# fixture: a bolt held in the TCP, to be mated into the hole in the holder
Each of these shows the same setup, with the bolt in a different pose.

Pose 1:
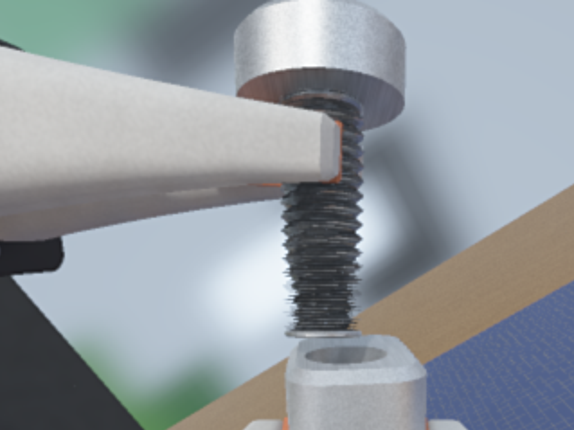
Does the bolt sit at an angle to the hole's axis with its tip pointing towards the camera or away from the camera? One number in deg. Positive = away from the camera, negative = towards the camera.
-7.9

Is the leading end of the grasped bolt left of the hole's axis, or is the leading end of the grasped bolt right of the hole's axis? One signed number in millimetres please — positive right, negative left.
-4.4

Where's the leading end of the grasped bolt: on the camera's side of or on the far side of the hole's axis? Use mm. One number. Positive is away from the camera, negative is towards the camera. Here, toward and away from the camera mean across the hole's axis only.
3.1

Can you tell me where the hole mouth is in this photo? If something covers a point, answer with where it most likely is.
(346, 354)

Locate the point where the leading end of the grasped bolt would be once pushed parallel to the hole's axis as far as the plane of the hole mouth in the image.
(323, 351)

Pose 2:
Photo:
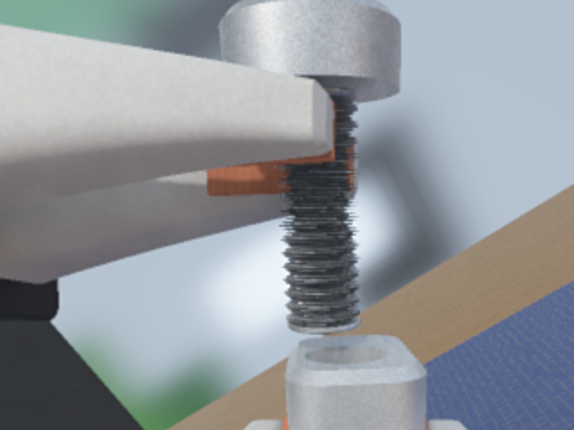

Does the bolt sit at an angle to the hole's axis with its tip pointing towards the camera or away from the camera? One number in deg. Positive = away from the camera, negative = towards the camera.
4.4

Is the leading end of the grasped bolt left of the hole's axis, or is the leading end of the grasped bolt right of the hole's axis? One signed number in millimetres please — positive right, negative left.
-4.3

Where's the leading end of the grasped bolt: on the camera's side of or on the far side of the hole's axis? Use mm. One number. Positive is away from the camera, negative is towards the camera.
9.1

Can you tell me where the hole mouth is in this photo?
(346, 354)

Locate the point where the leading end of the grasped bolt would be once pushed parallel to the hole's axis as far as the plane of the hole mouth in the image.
(324, 345)
